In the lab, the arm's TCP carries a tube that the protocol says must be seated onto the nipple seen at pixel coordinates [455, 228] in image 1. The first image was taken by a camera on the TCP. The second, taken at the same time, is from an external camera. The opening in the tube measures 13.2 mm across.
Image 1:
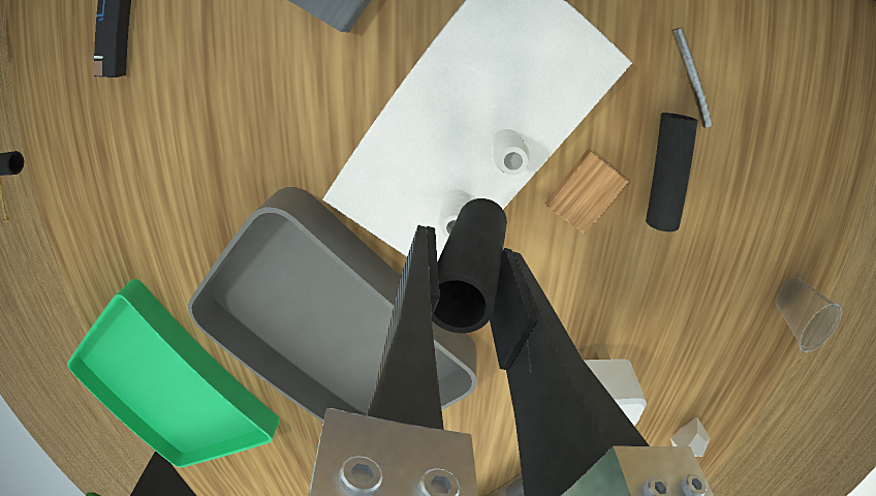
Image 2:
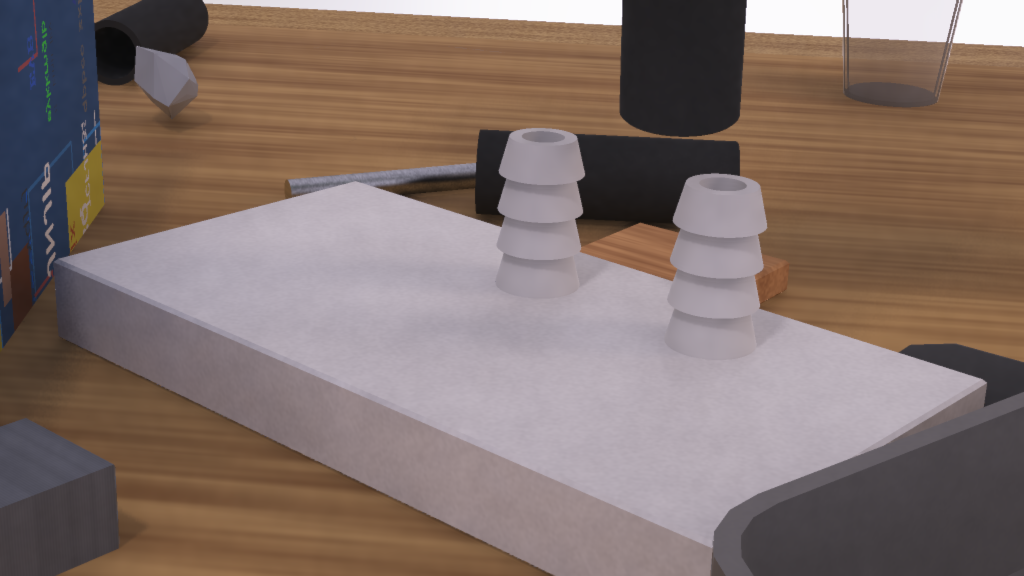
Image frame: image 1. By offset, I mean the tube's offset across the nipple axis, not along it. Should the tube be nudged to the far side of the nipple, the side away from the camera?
Yes
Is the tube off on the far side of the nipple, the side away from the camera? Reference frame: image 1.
No
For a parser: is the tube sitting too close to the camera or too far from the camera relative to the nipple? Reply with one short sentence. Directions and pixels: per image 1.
It is too close to the camera.
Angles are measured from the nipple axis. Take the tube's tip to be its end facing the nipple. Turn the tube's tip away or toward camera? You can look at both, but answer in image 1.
toward
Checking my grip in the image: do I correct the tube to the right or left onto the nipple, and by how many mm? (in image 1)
Left, 9.6 mm
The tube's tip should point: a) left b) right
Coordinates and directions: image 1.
a
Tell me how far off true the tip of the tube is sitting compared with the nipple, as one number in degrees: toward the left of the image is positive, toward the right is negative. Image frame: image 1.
-8°
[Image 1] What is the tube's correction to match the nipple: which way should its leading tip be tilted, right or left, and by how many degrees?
Left, 8 degrees
